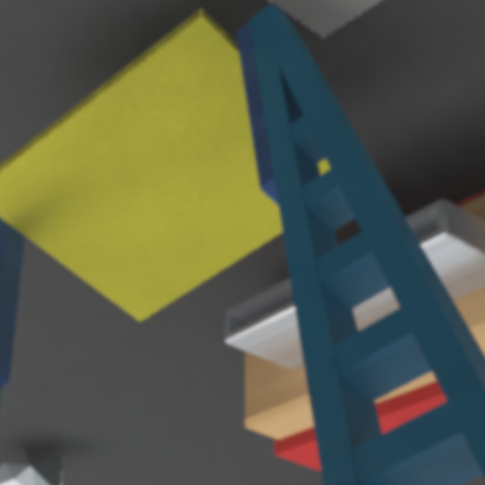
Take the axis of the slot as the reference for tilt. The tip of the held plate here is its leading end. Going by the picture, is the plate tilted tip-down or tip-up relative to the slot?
tip-down
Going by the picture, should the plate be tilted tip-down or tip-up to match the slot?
tip-up
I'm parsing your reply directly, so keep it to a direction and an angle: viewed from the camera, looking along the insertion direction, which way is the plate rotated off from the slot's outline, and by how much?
counterclockwise 14°
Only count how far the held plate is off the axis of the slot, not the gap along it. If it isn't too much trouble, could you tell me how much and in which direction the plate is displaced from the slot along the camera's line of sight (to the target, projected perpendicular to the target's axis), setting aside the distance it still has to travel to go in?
0.8 mm away from the camera
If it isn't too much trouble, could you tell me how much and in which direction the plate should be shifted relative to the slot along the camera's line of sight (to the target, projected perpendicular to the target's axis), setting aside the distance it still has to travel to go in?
0.8 mm toward the camera
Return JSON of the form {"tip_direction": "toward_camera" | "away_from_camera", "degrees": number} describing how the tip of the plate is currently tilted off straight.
{"tip_direction": "away_from_camera", "degrees": 2}
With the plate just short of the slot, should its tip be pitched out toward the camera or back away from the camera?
Out toward the camera
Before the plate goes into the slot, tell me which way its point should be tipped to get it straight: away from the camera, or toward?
Toward
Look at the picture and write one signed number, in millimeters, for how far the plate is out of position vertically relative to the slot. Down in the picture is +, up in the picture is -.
+1.4 mm
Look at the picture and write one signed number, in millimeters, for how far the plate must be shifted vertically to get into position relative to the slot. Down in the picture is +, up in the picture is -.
-1.4 mm
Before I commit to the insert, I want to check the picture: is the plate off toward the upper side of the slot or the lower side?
It's off toward the lower side in the picture.
